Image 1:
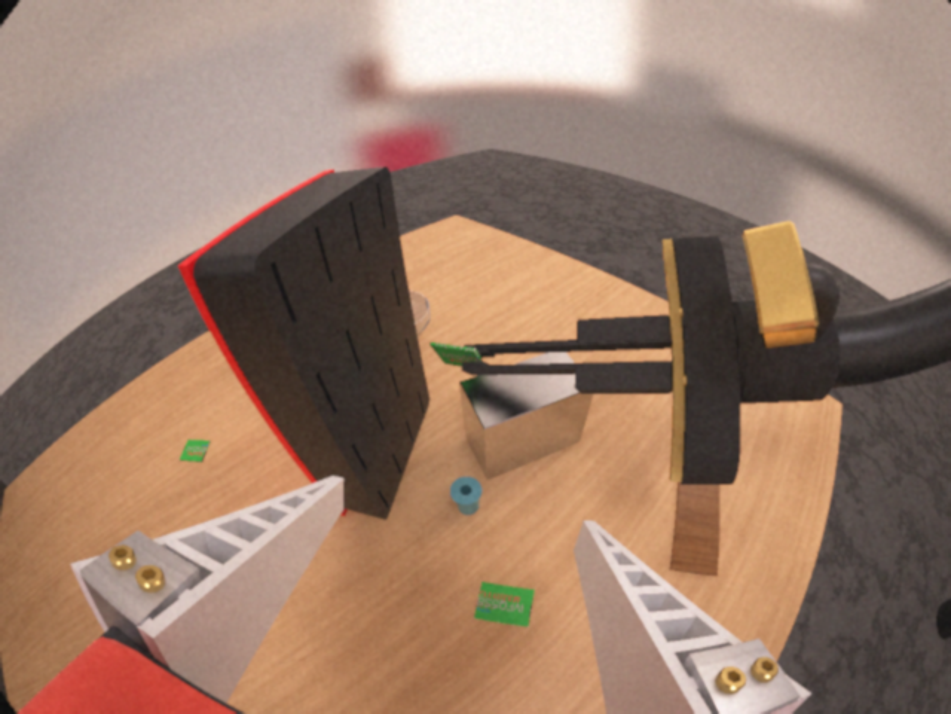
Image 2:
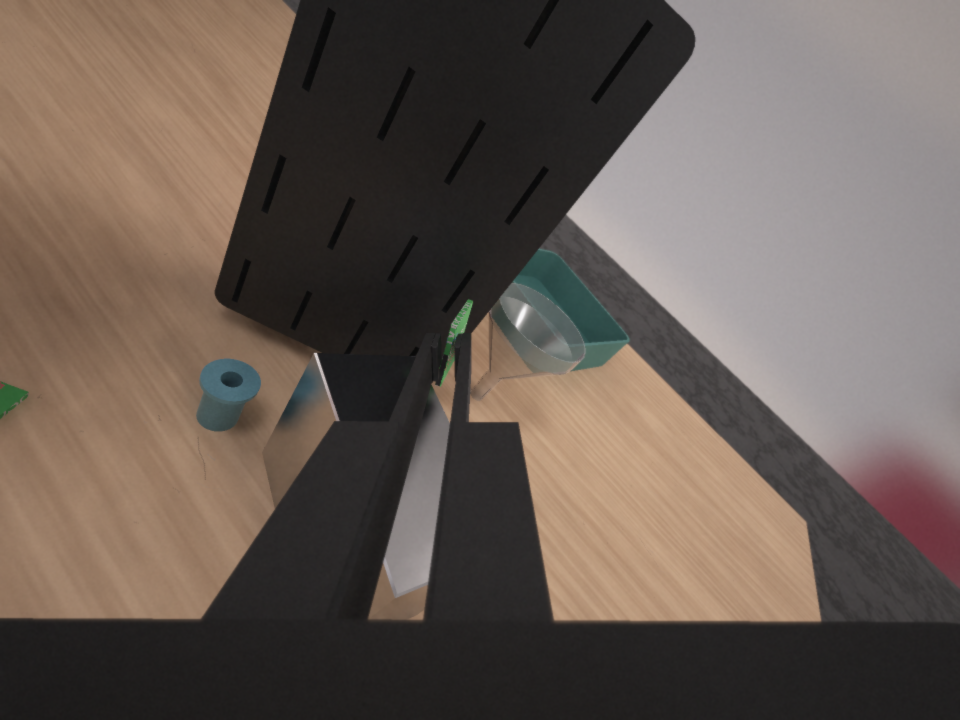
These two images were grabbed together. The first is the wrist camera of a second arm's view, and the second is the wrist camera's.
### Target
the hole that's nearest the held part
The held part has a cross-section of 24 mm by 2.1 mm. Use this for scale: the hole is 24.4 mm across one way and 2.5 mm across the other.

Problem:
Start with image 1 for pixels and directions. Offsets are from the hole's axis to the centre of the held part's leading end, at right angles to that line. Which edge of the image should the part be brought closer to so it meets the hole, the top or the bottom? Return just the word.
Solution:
bottom
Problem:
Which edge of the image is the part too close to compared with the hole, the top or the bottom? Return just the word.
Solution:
top
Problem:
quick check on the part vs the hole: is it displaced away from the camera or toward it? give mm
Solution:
away from the camera, 7.1 mm
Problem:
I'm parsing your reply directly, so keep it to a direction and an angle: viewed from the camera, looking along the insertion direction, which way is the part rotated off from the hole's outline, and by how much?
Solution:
counterclockwise 19°
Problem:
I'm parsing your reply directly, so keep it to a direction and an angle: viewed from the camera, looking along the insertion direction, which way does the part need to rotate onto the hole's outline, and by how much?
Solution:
clockwise 19°
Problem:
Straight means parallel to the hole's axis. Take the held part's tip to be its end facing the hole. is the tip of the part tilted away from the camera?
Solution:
yes
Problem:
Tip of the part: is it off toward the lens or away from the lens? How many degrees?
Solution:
Away from the lens, 17°
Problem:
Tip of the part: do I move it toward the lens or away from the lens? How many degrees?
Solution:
Toward the lens, 17°
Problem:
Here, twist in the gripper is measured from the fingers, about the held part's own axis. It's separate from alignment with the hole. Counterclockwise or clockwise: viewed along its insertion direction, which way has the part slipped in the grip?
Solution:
It has slipped clockwise in the grip.
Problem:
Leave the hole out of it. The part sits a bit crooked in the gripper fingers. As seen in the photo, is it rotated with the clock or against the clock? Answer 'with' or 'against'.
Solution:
with
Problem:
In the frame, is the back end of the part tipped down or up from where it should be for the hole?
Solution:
down
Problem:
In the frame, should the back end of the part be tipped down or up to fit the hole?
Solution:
up
